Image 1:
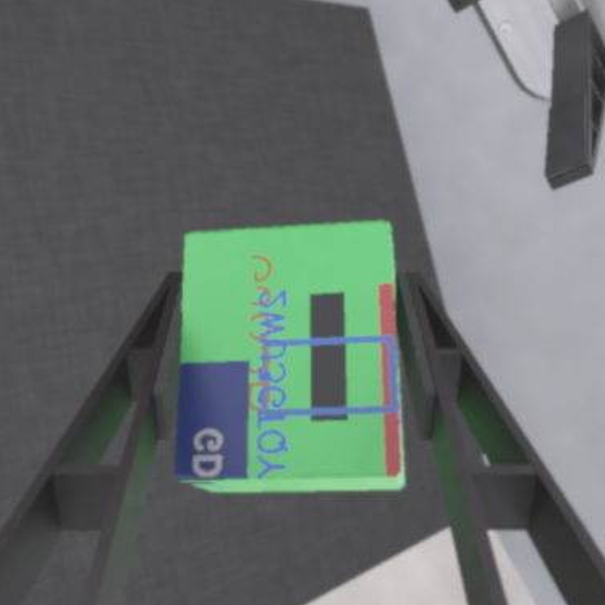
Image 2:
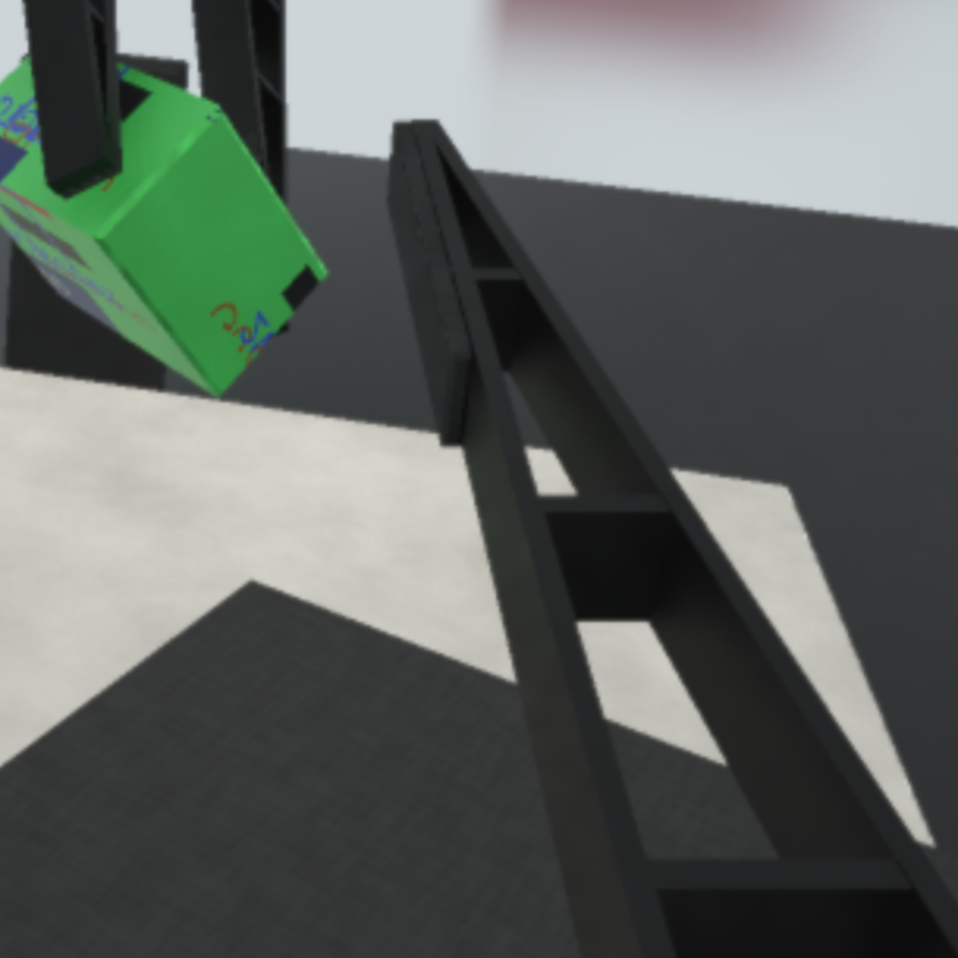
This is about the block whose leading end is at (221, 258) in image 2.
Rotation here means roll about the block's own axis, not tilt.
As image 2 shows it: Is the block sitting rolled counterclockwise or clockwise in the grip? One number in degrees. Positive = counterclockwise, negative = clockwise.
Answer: -9
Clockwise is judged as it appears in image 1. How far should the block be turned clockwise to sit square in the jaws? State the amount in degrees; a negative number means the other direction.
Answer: 9
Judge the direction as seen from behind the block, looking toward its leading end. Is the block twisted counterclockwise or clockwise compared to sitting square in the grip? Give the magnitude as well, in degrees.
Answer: counterclockwise, 9°
